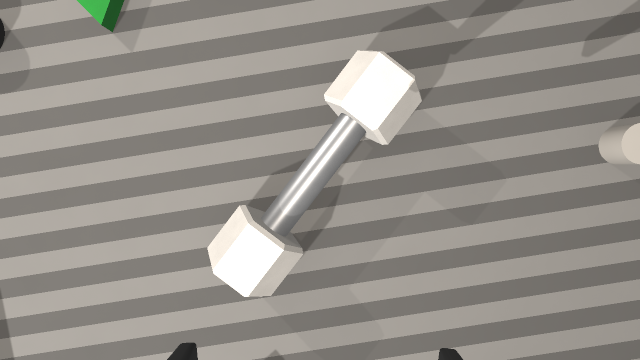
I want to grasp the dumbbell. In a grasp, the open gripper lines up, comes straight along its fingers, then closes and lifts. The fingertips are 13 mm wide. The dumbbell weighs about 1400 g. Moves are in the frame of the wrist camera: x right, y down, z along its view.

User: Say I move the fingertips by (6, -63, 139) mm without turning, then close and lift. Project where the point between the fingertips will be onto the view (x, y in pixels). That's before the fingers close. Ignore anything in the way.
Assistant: (326, 181)

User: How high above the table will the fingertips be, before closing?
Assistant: 28 mm

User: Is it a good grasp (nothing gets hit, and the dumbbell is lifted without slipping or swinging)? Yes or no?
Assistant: No
